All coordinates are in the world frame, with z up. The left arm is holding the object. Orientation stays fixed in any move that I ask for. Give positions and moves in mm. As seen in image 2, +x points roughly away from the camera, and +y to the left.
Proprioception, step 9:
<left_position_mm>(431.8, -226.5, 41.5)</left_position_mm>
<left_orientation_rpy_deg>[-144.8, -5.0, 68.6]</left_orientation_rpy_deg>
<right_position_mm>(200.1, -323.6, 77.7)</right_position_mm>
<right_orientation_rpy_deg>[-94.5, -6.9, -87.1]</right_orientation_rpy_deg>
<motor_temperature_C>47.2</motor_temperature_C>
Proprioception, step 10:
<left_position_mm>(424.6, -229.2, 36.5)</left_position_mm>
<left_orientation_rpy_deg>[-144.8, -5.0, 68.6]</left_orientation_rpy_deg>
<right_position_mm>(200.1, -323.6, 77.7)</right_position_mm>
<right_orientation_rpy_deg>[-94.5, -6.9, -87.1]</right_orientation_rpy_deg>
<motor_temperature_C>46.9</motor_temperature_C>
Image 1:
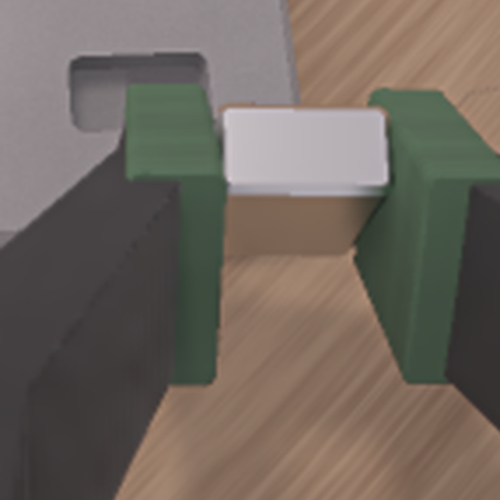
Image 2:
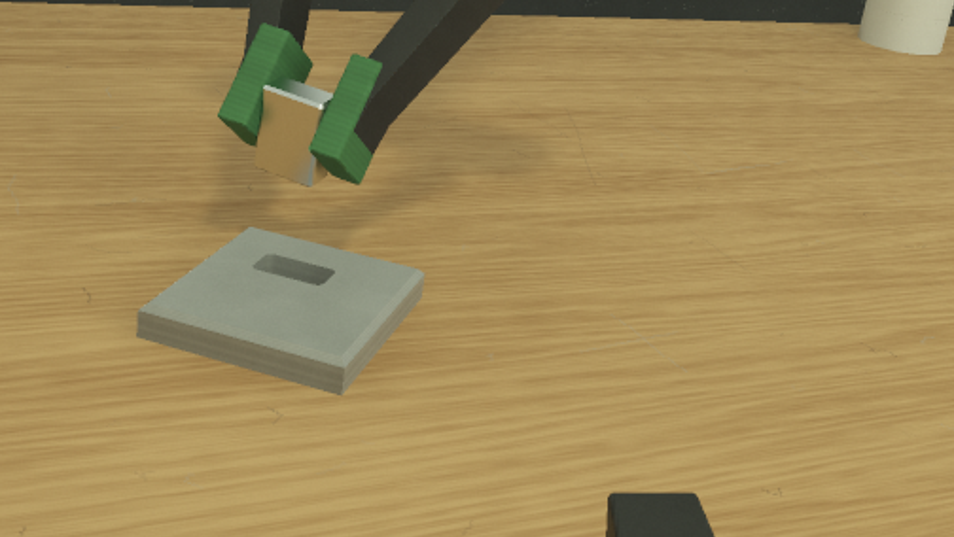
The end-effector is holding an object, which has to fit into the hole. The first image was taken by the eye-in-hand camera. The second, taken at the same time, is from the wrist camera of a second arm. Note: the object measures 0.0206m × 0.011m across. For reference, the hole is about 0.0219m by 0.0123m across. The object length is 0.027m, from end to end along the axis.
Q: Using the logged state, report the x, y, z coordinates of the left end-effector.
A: (424.6, -229.2, 36.5)
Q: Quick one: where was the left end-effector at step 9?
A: (431.8, -226.5, 41.5)
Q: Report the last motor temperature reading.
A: 46.9 C
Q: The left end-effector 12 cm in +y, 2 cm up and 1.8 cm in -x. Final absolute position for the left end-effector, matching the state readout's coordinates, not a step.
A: (406.6, -109.2, 56.5)
